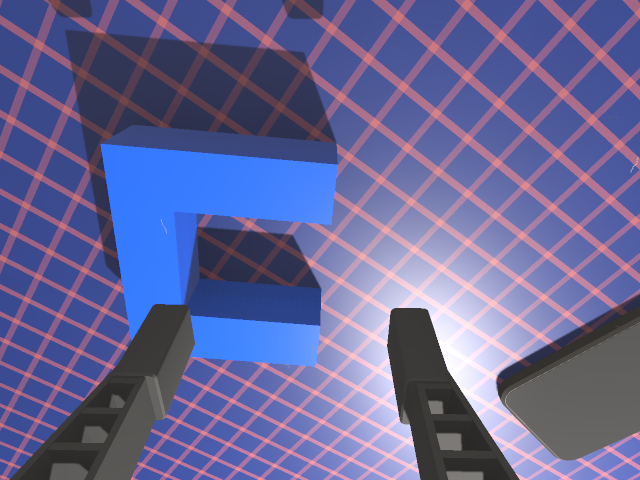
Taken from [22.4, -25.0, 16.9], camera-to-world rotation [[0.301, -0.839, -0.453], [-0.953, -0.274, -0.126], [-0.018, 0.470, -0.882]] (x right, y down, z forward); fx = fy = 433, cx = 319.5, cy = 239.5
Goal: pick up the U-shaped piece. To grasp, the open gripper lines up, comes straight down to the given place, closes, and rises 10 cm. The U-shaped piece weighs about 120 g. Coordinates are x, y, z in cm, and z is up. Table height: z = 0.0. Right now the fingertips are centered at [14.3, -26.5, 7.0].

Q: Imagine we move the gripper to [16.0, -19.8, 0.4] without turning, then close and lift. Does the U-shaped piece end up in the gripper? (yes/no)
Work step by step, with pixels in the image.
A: Open fingertips: [77, 140] and [223, 141]
Their height above the table: 0.4 cm
Way in: a finger hits the U-shaped piece at [216, 180].
Answer: no
